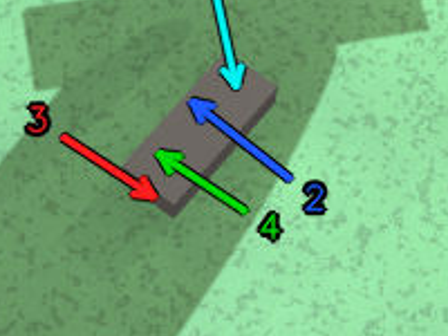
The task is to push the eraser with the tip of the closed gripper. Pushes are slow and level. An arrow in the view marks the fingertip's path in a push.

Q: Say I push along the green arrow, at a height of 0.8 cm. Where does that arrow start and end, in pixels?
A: From (244, 210) to (159, 154)

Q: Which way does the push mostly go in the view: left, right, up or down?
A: left

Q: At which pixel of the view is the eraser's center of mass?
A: (200, 133)

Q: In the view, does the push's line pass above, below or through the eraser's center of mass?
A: Below it

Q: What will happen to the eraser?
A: It slides, and turns clockwise by about 35° (seen from above).
